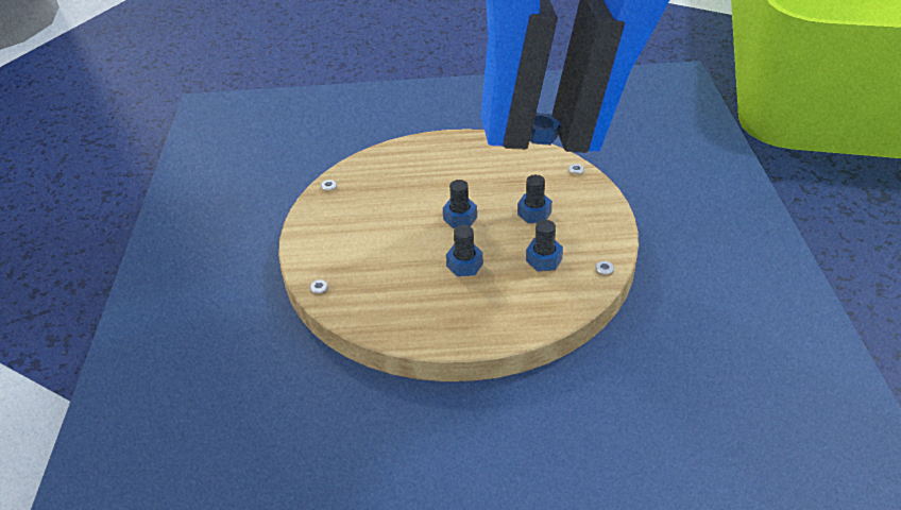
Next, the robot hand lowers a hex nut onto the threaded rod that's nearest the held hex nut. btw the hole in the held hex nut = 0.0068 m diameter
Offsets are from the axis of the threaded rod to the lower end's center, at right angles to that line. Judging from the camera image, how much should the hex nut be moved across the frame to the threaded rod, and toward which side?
1 mm toward the left

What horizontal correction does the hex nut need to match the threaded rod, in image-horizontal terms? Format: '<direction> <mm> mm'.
left 1 mm

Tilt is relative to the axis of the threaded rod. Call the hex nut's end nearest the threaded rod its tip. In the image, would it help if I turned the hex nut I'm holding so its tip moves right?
Yes

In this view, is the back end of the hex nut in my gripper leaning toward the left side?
No
